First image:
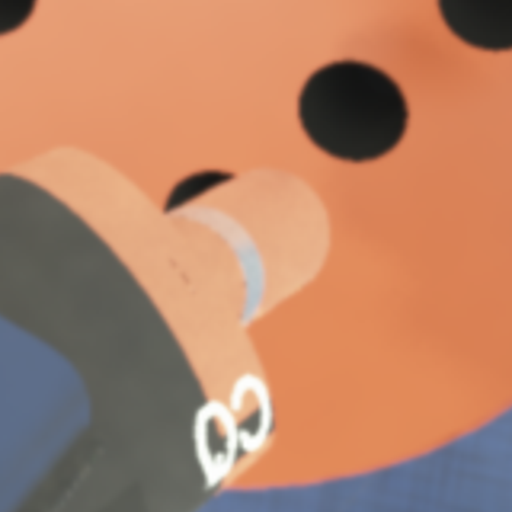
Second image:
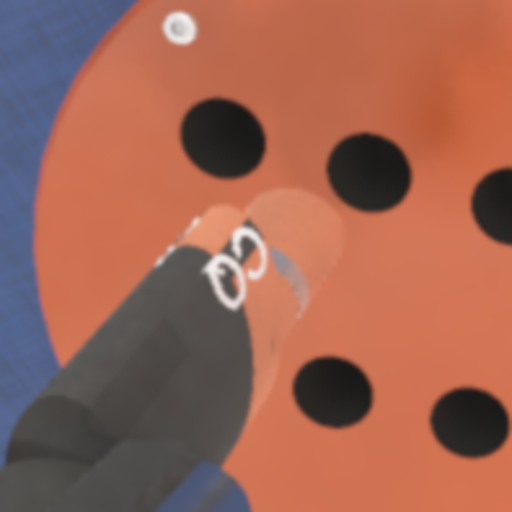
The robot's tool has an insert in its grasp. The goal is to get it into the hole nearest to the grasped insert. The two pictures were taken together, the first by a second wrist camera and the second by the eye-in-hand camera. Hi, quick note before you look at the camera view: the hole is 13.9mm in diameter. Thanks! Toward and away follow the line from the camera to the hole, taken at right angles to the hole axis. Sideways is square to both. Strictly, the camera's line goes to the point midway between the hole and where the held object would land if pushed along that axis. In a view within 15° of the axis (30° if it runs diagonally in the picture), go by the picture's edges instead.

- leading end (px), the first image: (275, 228)
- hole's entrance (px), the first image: (353, 111)
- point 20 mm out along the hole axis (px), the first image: (288, 190)
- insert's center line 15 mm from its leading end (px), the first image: (182, 285)
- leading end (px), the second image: (298, 226)
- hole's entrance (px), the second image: (369, 173)
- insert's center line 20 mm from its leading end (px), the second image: (223, 326)
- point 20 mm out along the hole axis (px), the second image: (310, 221)
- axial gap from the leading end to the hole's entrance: 25.3 mm
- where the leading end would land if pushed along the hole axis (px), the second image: (374, 165)
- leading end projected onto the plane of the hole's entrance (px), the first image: (358, 123)
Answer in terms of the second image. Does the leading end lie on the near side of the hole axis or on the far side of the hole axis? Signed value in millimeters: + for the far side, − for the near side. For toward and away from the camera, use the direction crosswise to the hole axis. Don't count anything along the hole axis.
-1.6
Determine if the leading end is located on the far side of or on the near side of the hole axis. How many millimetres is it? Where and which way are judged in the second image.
1.6 mm to the near side
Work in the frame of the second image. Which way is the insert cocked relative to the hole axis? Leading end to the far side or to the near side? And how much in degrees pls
9° to the near side
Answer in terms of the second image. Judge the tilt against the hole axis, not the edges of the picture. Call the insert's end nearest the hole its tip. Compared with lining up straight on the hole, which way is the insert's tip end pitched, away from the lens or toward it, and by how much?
Toward the lens, 9°
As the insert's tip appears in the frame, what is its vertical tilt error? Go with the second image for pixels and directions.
Tip tilted up
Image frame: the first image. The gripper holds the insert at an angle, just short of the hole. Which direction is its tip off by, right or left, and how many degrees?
Right, 14 degrees
